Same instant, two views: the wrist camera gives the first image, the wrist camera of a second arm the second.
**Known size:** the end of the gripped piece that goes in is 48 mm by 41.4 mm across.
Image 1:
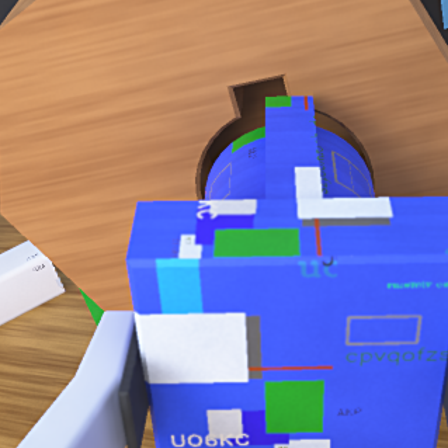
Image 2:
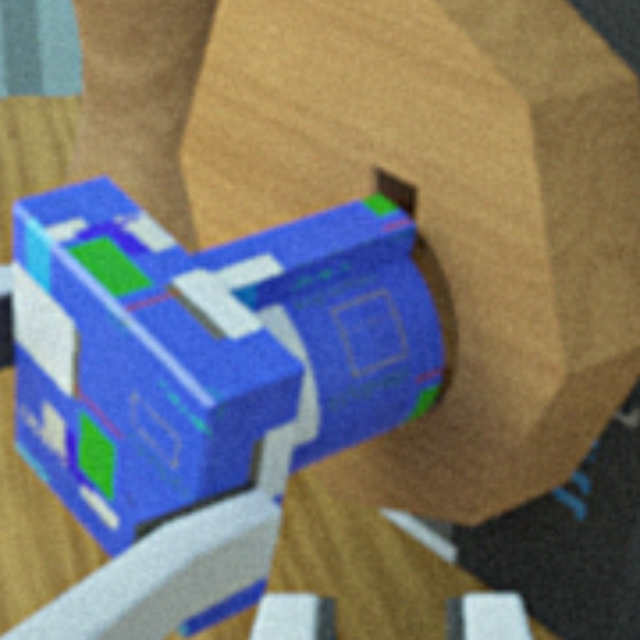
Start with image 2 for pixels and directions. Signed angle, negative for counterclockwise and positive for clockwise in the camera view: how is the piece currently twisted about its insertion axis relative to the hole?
12.5°
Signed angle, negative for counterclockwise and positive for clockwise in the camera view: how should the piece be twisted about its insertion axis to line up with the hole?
-12.5°
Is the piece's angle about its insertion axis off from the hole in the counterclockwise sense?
No.
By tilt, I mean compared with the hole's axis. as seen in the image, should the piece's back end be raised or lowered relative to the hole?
it should be raised.
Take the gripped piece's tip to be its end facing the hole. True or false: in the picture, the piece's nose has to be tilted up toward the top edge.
False
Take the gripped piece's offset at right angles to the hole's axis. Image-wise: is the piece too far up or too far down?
Too far down
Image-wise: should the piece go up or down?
Up
